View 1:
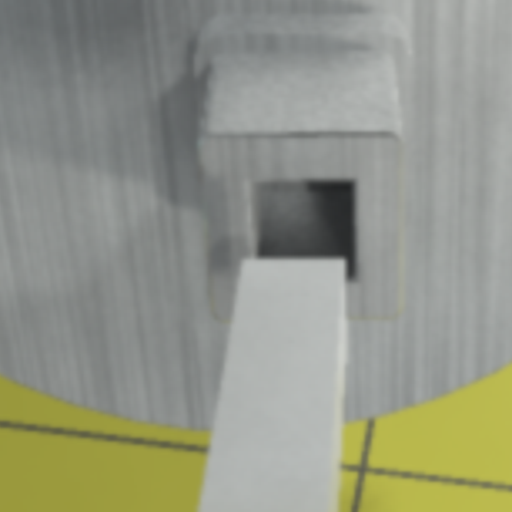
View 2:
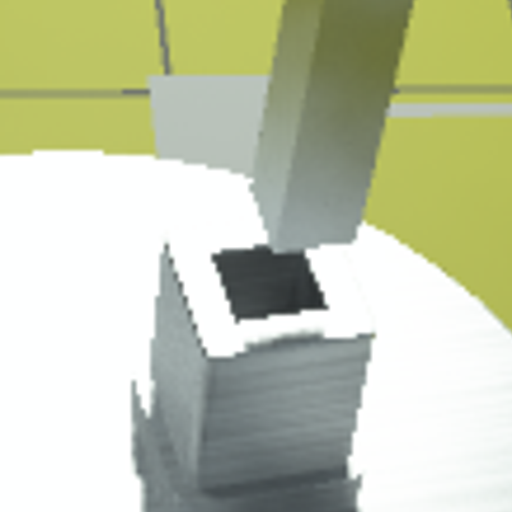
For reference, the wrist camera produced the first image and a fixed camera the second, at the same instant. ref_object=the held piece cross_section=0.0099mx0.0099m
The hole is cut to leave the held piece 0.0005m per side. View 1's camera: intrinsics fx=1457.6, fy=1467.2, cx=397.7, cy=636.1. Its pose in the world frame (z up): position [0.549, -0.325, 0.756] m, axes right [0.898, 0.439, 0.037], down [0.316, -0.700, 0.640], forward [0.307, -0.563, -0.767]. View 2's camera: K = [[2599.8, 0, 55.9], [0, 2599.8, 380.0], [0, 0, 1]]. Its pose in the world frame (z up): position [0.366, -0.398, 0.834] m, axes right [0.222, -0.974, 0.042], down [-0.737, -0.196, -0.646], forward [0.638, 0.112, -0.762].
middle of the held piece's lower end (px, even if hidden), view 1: (296, 302)
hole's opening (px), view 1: (303, 232)
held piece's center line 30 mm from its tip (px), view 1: (277, 473)
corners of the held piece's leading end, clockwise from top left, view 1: (249, 261), (338, 261), (341, 341), (254, 341)
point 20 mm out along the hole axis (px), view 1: (301, 323)
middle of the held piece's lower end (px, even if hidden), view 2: (301, 219)
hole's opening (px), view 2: (268, 280)
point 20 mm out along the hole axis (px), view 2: (287, 158)
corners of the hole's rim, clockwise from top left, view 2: (211, 253), (299, 240), (326, 307), (236, 321)
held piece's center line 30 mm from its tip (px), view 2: (342, 27)
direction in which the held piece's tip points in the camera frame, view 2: [-0.07, 0.62, 0.78]
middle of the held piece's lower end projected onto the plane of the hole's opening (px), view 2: (291, 281)
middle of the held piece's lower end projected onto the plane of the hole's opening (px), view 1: (297, 255)

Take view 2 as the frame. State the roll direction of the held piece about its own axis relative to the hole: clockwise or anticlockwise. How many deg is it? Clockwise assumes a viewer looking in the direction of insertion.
0°

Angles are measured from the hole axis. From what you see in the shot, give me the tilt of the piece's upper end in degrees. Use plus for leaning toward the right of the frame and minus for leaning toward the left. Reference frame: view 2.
2°

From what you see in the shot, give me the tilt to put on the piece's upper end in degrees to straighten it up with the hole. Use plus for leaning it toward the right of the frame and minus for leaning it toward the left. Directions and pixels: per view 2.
-2°

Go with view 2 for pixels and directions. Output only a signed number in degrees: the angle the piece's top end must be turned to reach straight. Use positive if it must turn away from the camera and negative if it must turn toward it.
2

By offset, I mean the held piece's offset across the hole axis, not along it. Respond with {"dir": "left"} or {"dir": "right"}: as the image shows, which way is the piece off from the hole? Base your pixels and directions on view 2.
{"dir": "right"}

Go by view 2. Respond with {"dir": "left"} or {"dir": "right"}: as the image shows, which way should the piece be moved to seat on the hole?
{"dir": "left"}

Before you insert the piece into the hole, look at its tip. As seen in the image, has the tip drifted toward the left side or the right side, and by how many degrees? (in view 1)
The right side, 2 degrees

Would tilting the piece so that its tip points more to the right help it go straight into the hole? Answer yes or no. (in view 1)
no
